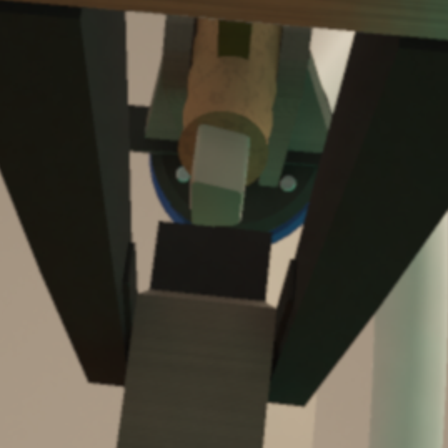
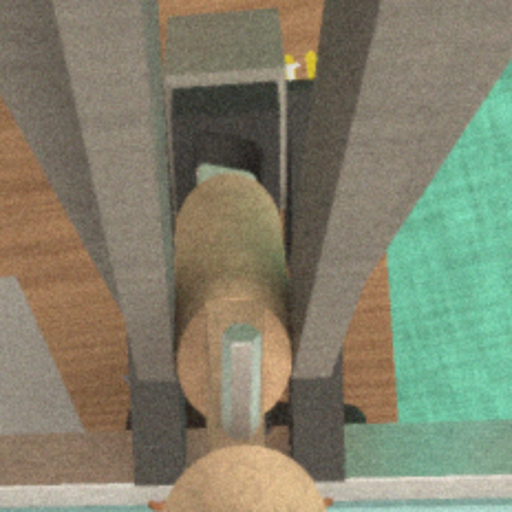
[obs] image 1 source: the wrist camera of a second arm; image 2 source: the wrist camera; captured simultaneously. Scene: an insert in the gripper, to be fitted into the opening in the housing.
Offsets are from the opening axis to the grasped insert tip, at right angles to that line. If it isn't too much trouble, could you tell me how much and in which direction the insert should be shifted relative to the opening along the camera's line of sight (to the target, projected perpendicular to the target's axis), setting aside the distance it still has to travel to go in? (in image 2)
2.6 mm away from the camera

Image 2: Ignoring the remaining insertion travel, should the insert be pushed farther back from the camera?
Yes.
